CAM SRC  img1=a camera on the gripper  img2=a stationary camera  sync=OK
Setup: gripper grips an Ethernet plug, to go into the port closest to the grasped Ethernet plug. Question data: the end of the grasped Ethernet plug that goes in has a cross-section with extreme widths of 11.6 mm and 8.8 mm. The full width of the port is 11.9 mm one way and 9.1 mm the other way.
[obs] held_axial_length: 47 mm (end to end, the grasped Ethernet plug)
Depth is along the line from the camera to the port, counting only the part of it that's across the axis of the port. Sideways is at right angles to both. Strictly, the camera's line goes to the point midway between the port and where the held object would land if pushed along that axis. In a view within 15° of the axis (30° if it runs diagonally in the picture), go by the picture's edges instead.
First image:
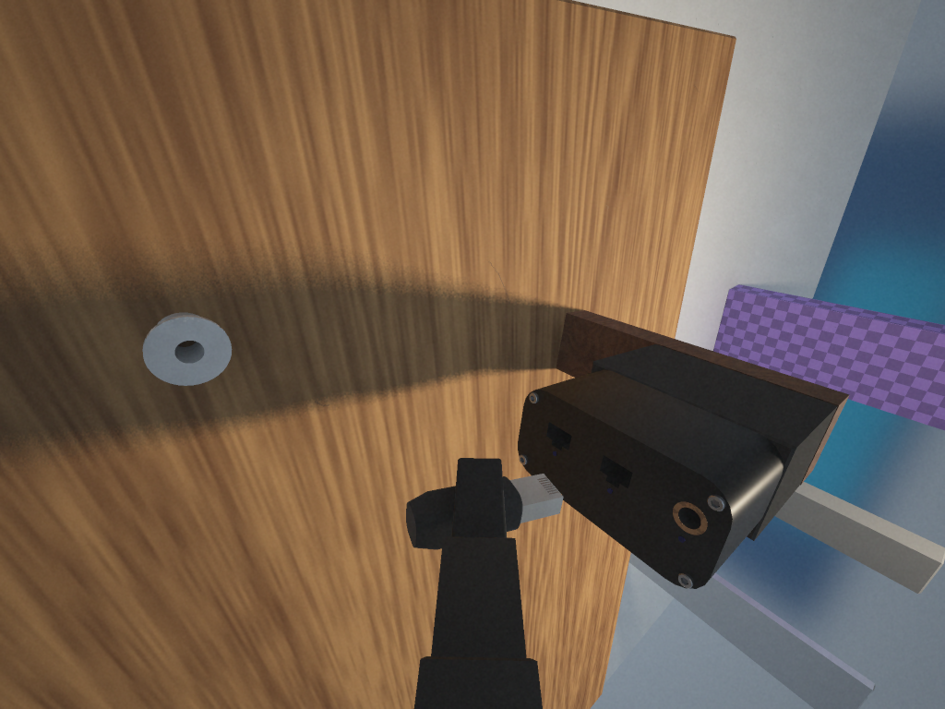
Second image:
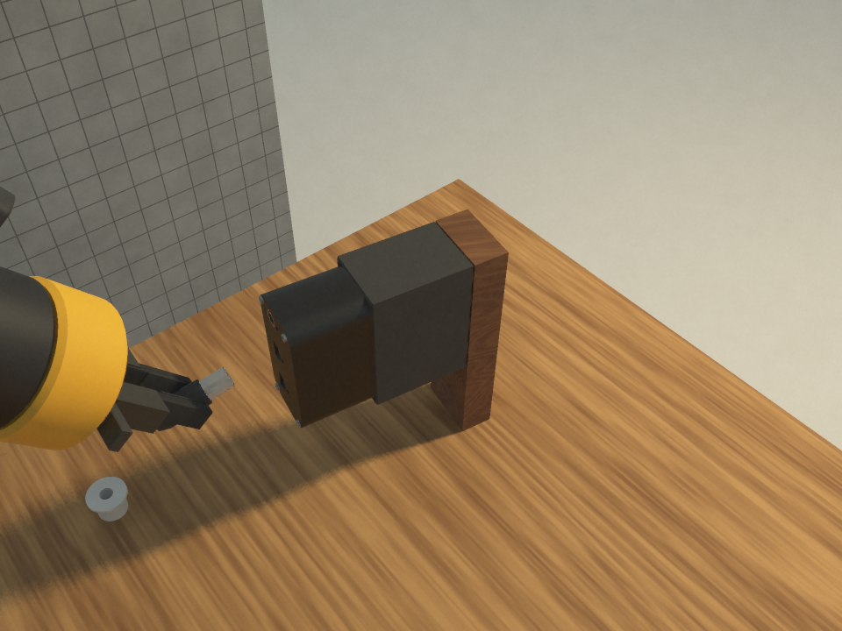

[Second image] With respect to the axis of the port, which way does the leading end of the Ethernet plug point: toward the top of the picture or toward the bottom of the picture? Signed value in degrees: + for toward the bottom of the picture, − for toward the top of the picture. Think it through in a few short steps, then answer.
Leading end at (229, 376)
20 mm back along its center line: (197, 395)
If it were straight, that would be at (193, 390)
The difference has a component of 6.4 px toward the bottom of the picture
At about 1.85 px/mm, that's 6.4 / 1.85 = 3.5 mm
Its tail end leans asin(3.5 / 20) = 10° that way, so its leading end points toward the top of the picture
Answer: -10
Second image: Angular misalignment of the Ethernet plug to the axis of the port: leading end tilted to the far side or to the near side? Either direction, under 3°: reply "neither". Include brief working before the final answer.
If it were straight, the Ethernet plug would be seen about 83° from end-on
It's seen about 95° from end-on
Its tail end leans 95 - 83 = 12° to the far side, so its leading end points to the near side
Answer: near side
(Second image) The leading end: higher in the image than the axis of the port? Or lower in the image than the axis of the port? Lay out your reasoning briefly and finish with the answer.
Leading end at (229, 376), port at (276, 351)
Gap along the axis ≈ 28.6 mm
Pushed straight in, it lands at (277, 357)
Its miss has a component of 6.0 px toward the bottom of the picture
Scale that way ≈ 1.8 px/mm
Offset = 6.0 / 1.8 = 3.3 mm
Answer: lower
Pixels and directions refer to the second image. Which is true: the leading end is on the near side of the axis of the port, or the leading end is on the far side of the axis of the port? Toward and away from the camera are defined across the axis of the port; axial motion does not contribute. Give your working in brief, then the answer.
The second image: leading end at (229, 376), port at (276, 351)
The first image: leading end at (552, 492), port at (615, 471)
Let g be the gap along the axis, d the offset away from the second image's camera, and s the offset downward in the second image
s ≈ 3.3 mm
In the second image it looks 28.8 mm out along the axis: 0.98 g + 0.18 d = 28.8
In the first image it looks -4.1 mm across the axis (down is positive): -0.99 d - 0.13 s = -4.1
Solving: g = 28.7 mm, d = 3.7 mm
Answer: far side
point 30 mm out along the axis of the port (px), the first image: (561, 503)
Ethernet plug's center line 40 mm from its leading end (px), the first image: (434, 519)
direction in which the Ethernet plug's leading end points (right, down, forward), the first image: [0.92, -0.05, 0.39]
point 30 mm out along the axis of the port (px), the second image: (225, 371)
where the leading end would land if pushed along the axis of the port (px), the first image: (603, 464)
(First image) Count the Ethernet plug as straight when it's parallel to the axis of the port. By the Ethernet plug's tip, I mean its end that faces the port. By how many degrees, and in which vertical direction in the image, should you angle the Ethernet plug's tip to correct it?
13° up
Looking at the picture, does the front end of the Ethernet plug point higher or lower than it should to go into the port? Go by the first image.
lower
